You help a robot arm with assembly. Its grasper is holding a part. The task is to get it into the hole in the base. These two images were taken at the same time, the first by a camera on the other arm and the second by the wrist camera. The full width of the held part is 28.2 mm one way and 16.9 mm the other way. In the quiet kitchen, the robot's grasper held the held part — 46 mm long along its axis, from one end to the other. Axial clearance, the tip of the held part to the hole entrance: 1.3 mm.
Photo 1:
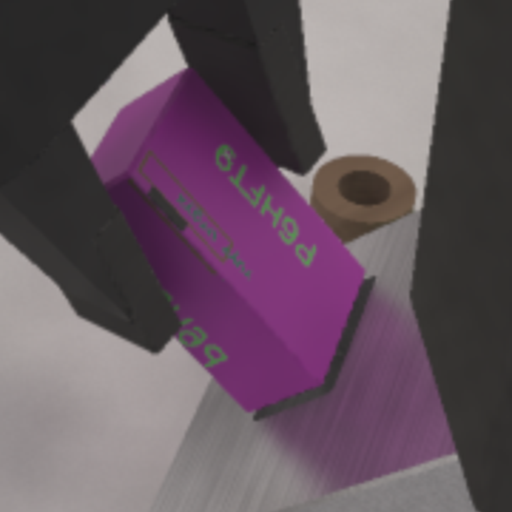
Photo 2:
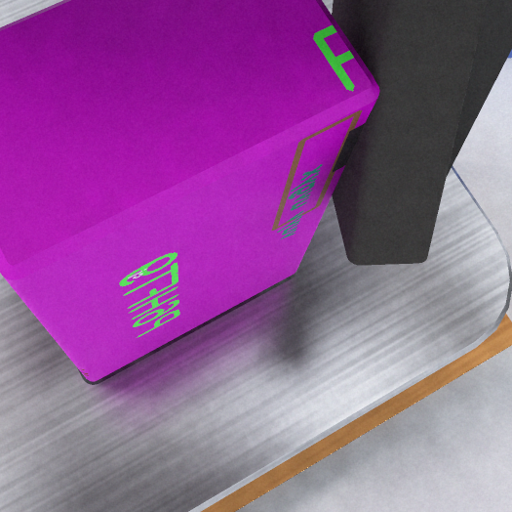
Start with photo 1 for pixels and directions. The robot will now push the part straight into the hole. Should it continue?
Yes. It's lined up and straight, so push it straight in.

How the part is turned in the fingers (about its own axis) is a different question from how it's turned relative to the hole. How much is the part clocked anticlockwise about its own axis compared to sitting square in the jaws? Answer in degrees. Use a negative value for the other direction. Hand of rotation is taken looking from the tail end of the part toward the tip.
+26.6
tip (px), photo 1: (308, 342)
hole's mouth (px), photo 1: (315, 347)
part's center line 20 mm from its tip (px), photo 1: (232, 258)
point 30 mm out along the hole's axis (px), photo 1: (199, 218)
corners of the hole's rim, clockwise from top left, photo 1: (300, 307), (378, 273), (332, 392), (250, 423)
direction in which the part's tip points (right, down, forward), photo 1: [0.64, 0.64, 0.42]
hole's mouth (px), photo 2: (163, 266)
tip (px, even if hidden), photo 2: (164, 266)
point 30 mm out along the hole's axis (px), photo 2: (151, 175)
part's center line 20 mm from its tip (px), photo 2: (159, 210)
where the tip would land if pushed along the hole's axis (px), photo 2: (164, 269)
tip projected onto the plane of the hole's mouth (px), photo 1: (313, 348)

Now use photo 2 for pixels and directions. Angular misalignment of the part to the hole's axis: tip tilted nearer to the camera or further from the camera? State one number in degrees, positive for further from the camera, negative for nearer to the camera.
-0.1
